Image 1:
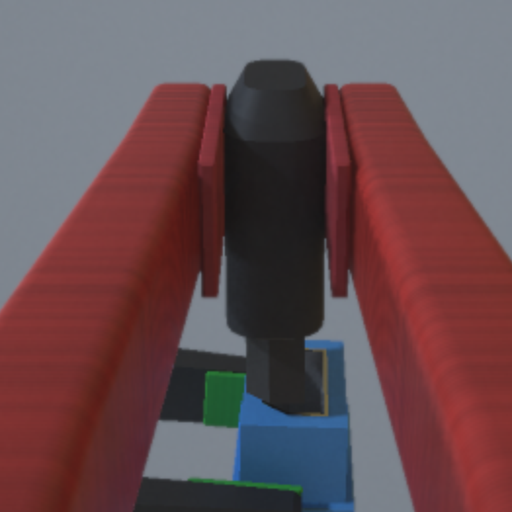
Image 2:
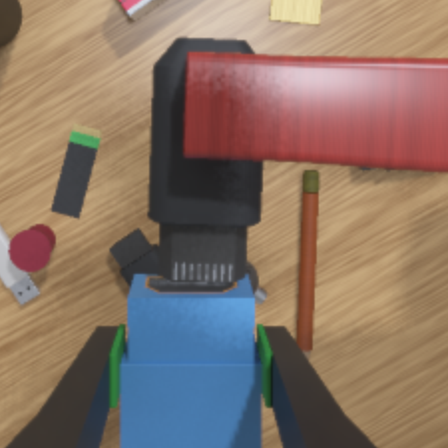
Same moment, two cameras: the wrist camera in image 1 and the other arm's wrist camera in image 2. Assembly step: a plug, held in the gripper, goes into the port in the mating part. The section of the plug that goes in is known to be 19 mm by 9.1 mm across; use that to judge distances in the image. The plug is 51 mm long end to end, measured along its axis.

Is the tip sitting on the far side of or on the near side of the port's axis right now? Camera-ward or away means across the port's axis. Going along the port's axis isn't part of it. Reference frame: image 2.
near side

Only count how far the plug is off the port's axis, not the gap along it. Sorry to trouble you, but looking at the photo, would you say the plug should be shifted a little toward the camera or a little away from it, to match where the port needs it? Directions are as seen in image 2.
away

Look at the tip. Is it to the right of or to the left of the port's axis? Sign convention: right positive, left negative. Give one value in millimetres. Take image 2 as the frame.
2.3

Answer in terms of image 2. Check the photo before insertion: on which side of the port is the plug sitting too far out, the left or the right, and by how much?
The right, 2.3 mm

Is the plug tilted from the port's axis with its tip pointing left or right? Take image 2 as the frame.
left

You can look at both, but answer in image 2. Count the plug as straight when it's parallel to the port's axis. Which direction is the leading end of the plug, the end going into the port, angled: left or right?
left

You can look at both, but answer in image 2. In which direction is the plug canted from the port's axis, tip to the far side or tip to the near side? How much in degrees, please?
1° to the far side
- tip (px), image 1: (275, 369)
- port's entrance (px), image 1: (295, 380)
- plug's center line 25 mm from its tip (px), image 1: (275, 230)
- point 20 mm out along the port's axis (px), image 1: (298, 269)
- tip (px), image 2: (201, 275)
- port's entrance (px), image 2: (191, 285)
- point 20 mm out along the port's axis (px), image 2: (191, 195)
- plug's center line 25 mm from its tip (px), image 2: (206, 160)
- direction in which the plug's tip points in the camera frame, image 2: [-0.04, 1.00, 0.06]
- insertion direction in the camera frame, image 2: [0.00, 1.00, 0.05]
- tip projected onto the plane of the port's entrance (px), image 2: (201, 290)
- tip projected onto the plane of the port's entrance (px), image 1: (274, 386)

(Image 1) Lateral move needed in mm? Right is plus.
3.4 mm

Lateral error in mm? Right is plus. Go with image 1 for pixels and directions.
-3.4 mm
